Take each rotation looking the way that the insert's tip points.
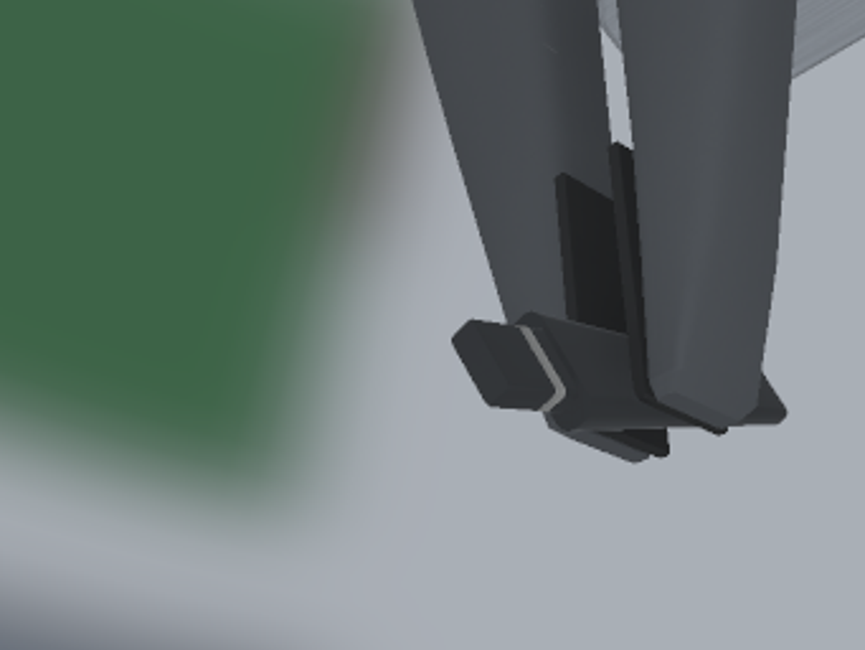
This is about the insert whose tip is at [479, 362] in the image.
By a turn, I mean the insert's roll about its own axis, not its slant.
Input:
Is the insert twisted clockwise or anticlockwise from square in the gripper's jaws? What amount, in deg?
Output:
clockwise, 18°
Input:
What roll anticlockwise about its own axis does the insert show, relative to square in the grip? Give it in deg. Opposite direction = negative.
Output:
-18
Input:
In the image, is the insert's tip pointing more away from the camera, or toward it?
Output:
toward
